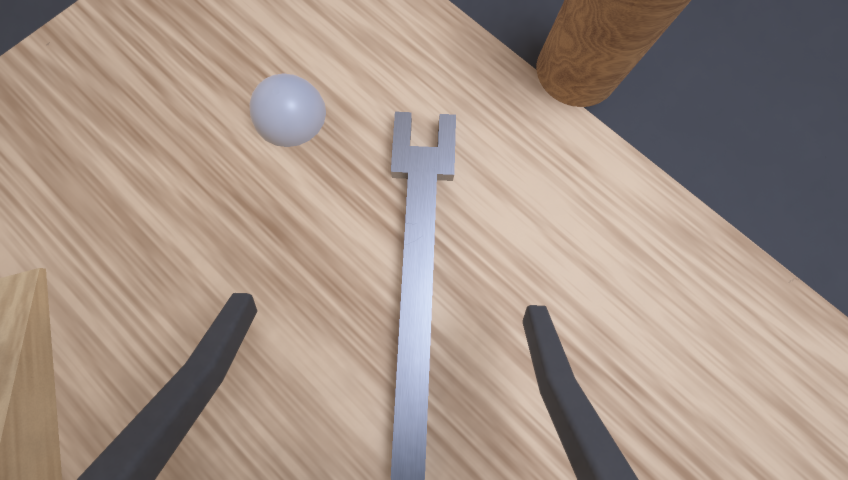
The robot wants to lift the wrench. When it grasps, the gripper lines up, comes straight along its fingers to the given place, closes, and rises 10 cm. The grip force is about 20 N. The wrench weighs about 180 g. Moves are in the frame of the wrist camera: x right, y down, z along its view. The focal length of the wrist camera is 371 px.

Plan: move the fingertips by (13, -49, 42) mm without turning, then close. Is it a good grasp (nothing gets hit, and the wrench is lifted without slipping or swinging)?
Yes.

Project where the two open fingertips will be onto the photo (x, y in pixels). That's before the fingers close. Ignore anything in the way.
(321, 186) and (526, 195)

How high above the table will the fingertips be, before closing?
9 mm
